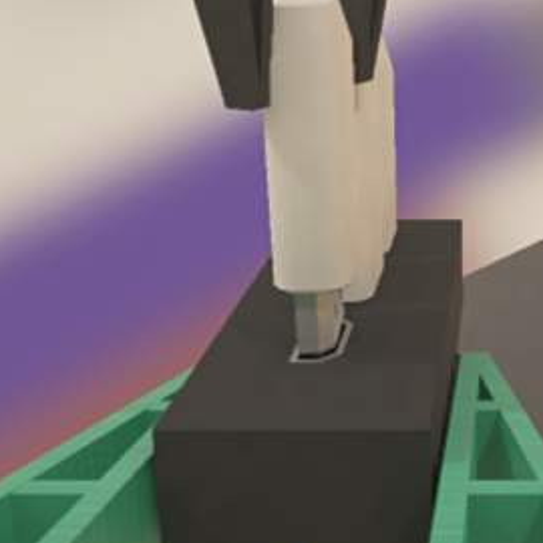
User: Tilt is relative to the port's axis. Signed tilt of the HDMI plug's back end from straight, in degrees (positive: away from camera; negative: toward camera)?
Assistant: -2°
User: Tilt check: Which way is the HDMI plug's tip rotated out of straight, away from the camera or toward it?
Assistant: The tip is rotated 2° away from the camera.
